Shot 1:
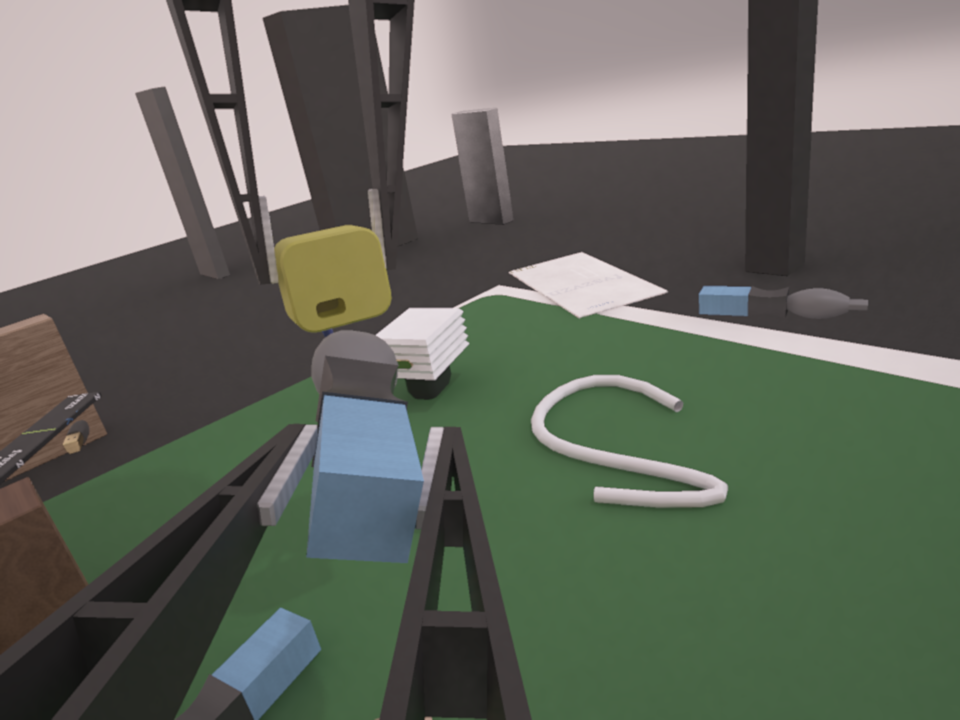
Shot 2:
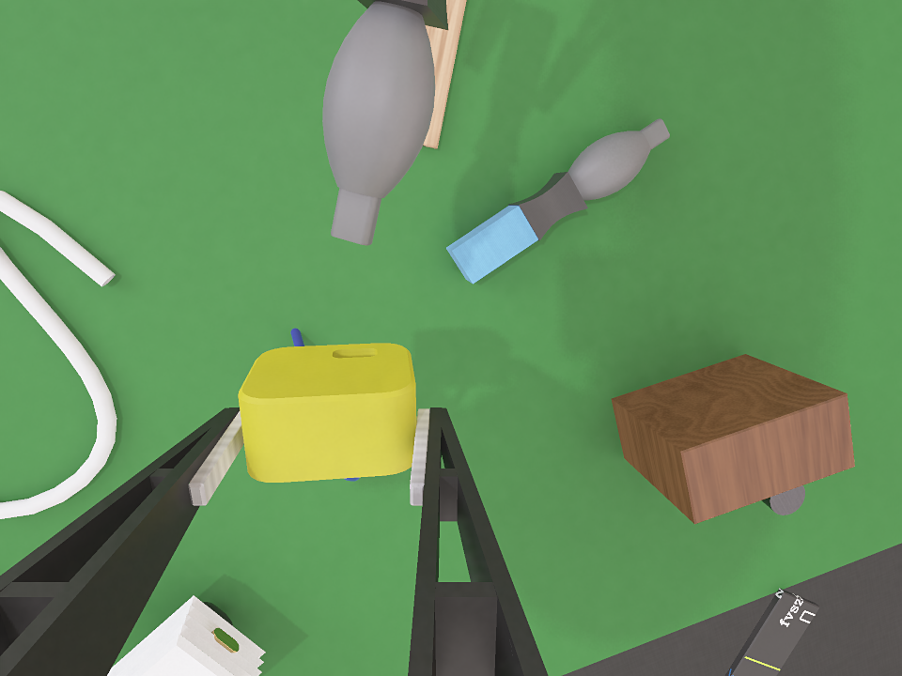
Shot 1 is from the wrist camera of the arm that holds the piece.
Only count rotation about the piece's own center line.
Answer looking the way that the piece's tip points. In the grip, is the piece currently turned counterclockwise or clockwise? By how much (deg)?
11° clockwise
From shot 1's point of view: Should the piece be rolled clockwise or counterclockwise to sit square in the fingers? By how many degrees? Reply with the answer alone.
11° counterclockwise
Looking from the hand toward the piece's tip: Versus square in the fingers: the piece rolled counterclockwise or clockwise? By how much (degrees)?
11° clockwise
